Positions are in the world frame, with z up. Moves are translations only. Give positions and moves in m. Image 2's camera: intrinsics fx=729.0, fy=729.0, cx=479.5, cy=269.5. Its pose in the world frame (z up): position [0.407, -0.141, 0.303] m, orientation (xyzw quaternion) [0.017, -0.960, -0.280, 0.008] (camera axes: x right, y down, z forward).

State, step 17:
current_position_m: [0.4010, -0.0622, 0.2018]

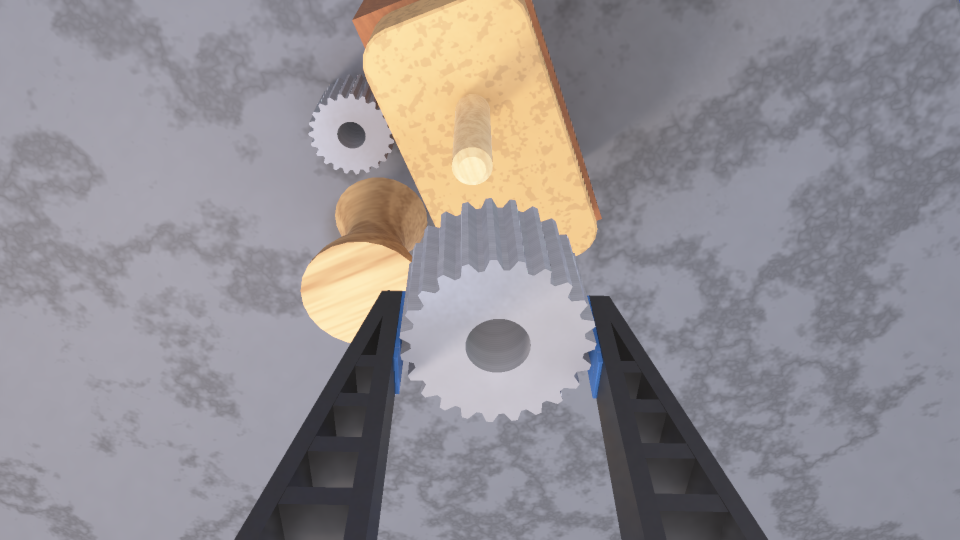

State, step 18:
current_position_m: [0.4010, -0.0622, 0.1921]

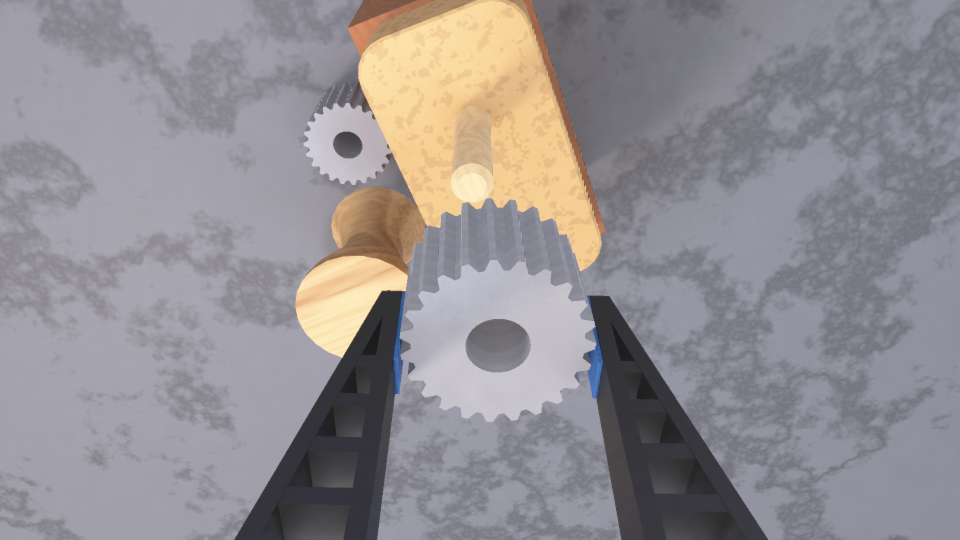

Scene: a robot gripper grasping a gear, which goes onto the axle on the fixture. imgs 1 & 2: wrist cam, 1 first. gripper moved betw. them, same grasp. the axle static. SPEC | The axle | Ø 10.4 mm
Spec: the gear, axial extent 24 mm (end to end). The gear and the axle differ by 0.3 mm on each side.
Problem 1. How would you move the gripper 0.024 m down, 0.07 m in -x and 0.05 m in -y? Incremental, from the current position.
[-0.0700, -0.0500, -0.0240]
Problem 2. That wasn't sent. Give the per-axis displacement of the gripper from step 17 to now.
[0.0000, 0.0000, -0.0097]
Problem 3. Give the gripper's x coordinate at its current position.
0.4010 m
